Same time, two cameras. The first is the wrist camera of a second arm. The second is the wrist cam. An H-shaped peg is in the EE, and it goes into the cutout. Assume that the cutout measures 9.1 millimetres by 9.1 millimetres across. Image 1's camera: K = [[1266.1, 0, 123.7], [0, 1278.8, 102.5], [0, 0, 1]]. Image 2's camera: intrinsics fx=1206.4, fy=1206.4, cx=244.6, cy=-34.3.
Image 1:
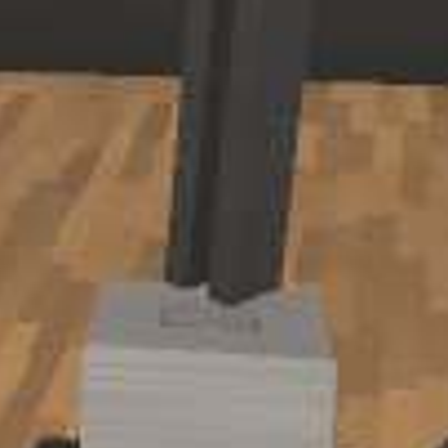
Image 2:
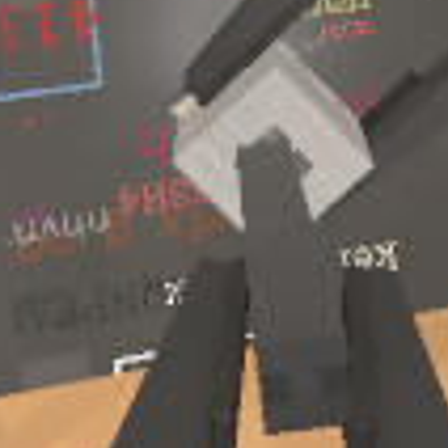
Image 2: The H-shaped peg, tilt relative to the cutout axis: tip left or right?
Left

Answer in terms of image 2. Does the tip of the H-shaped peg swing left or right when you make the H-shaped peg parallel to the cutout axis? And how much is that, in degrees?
Right, 2 deg

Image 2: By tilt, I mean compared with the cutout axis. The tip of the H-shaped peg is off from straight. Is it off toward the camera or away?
away

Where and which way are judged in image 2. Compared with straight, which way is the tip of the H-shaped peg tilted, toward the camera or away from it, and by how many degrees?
Away from the camera, 5°

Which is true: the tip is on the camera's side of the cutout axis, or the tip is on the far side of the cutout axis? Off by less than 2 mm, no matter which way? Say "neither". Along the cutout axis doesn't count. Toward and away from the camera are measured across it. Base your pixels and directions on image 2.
neither

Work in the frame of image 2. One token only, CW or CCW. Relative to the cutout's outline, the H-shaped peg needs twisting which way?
CCW

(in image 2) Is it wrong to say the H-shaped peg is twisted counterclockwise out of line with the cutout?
Yes

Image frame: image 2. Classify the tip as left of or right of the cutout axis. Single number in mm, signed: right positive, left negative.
-1

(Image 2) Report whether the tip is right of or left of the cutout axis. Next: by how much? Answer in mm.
Left, 1 mm

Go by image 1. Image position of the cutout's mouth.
(210, 315)

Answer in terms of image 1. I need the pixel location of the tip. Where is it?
(222, 285)

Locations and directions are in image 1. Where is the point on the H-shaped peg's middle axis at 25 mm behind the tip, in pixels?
(249, 22)

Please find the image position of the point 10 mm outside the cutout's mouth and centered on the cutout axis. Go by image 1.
(215, 211)

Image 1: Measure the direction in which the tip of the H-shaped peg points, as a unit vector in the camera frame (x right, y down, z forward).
[-0.08, 0.97, 0.22]

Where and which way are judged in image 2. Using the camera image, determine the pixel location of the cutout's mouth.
(273, 164)

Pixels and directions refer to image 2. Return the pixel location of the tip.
(265, 169)

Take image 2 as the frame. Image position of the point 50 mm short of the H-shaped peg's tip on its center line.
(285, 278)

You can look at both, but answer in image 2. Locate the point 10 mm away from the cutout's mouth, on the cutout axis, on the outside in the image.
(275, 186)

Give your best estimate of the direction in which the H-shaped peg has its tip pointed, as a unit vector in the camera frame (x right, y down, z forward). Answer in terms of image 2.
[-0.03, -0.07, 1.00]

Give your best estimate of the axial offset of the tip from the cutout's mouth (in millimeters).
3 mm

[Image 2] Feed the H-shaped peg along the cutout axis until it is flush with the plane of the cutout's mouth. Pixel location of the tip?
(265, 163)

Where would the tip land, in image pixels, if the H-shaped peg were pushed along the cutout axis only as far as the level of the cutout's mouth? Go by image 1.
(221, 313)
